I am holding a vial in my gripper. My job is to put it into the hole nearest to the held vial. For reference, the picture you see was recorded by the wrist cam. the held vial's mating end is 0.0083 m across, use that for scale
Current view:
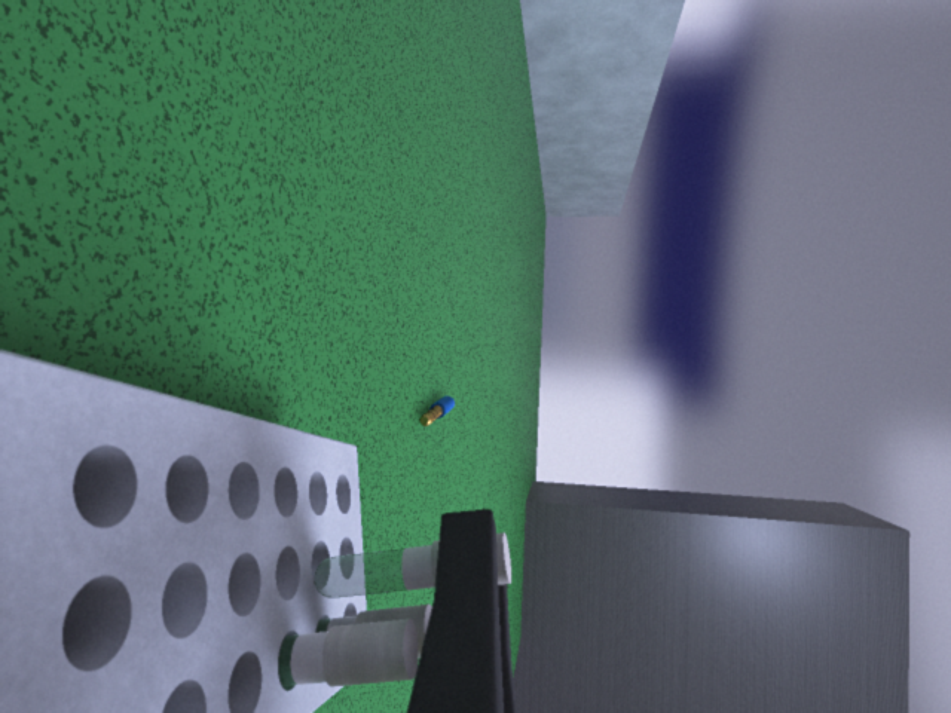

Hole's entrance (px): [321, 564]
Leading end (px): [316, 579]
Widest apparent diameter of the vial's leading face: 19 px
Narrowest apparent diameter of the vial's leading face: 8 px
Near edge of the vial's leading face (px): [312, 579]
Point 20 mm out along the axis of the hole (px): [408, 554]
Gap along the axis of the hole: 0.2 mm
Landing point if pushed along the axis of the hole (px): [315, 579]
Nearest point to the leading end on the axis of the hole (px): [321, 564]
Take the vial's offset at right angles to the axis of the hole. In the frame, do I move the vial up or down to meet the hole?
up
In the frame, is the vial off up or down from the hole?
down
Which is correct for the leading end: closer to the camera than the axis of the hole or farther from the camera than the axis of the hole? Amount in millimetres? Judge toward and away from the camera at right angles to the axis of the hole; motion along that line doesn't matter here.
Closer, 3.0 mm
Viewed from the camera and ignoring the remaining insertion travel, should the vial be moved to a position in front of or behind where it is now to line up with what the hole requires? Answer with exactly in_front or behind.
behind
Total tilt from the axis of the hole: 0 deg
